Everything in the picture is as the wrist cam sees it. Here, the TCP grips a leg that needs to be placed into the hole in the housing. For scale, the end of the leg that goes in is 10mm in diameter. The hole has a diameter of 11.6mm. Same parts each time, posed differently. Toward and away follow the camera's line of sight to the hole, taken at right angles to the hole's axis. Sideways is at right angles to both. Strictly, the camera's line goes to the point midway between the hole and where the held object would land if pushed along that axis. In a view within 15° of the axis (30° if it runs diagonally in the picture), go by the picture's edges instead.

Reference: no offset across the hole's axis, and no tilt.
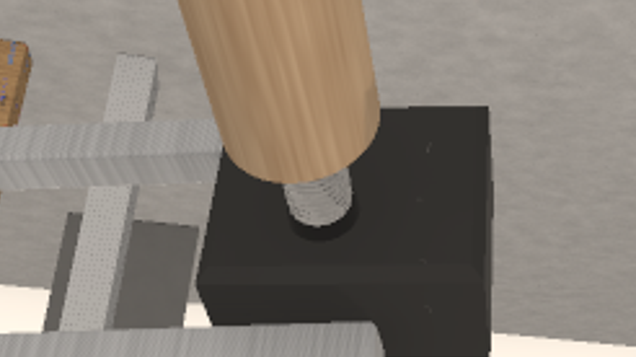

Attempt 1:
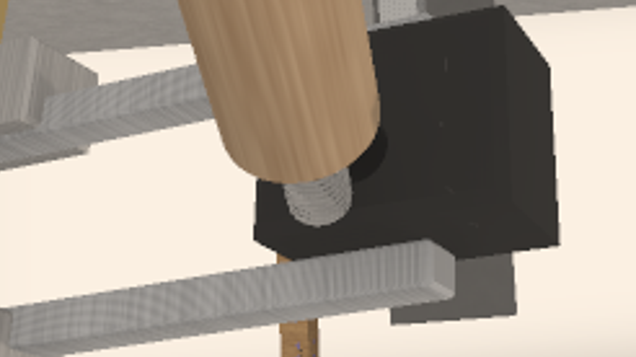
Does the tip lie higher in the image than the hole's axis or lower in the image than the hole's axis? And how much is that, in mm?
Lower, 9.4 mm
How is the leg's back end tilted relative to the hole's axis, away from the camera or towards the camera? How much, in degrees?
Towards, 4°

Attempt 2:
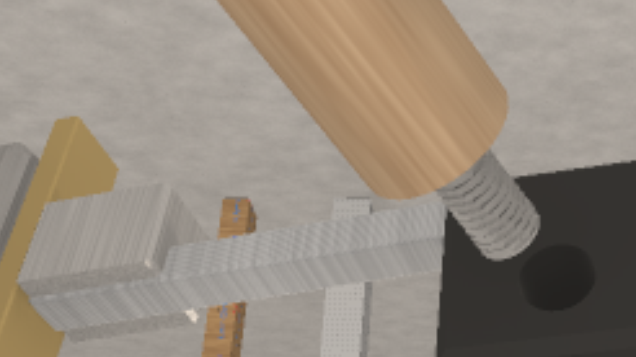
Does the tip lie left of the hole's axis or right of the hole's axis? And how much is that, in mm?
Left, 4.1 mm
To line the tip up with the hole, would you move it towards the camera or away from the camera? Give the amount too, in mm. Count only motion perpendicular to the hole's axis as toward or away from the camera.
Towards, 3.7 mm
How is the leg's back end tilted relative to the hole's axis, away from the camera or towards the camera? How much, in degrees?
Away, 12°

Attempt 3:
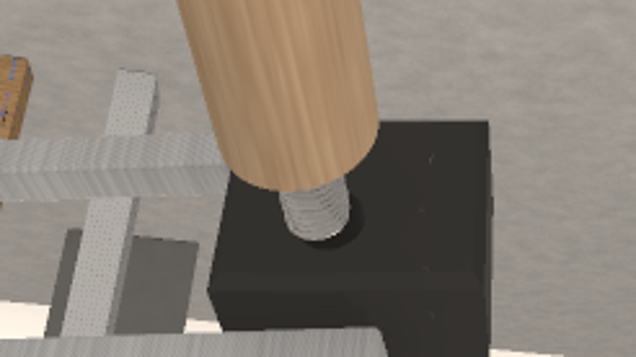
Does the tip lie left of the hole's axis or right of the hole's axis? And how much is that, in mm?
Left, 1.6 mm
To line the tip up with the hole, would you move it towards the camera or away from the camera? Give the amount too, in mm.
Away, 5.9 mm
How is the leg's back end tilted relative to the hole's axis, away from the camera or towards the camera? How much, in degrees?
Away, 2°

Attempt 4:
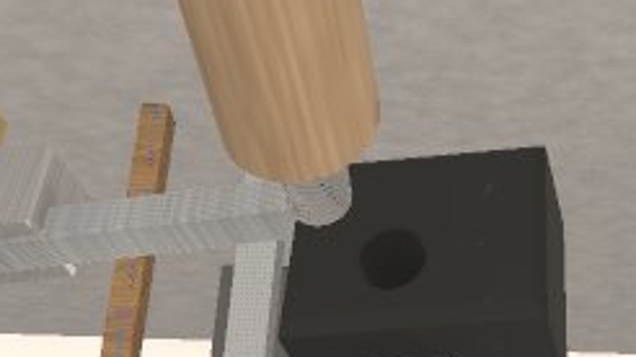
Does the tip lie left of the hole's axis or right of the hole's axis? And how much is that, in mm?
Left, 6.4 mm
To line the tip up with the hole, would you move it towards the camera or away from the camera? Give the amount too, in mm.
Towards, 3.2 mm
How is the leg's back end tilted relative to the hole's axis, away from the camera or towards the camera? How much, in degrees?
Towards, 4°

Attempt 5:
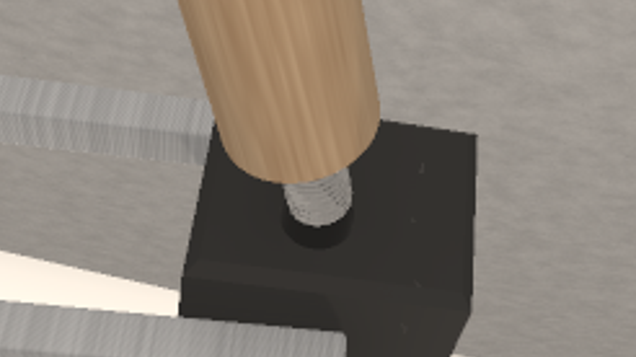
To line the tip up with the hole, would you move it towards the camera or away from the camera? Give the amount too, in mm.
Towards, 1.4 mm

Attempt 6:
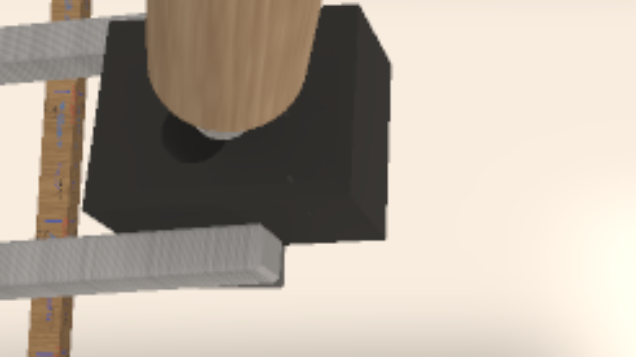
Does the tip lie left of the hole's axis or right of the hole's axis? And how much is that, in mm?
Right, 4.9 mm
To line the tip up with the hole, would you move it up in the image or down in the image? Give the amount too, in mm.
Down, 2.1 mm
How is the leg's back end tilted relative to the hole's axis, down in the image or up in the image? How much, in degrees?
0°

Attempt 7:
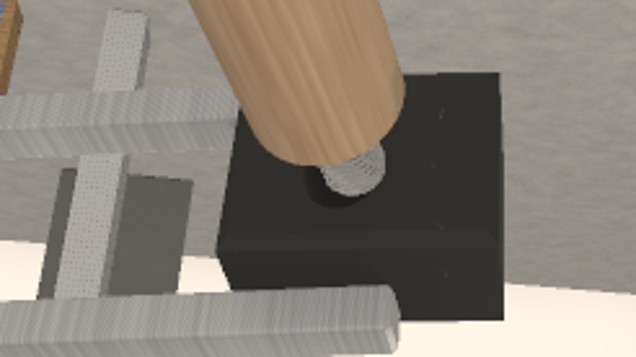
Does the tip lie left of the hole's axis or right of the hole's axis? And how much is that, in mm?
Right, 2.7 mm
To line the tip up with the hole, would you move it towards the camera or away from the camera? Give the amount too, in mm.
Away, 0.8 mm
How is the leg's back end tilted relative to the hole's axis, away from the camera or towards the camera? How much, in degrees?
Towards, 2°
